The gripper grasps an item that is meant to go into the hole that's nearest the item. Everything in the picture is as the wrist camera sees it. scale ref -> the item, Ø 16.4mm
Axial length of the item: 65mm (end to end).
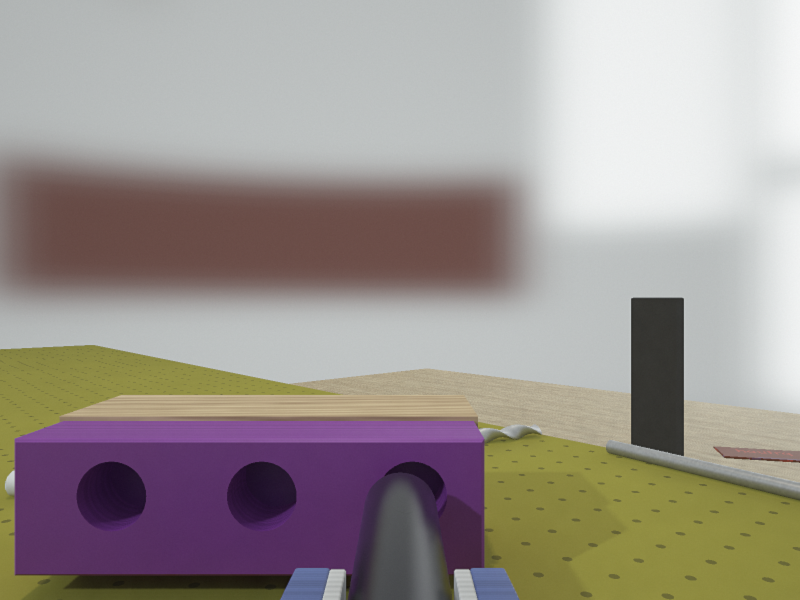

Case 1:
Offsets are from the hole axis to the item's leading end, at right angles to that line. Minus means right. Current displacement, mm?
3 mm
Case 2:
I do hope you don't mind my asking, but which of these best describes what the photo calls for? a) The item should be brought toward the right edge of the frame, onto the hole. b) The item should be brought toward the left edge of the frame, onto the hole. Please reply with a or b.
a
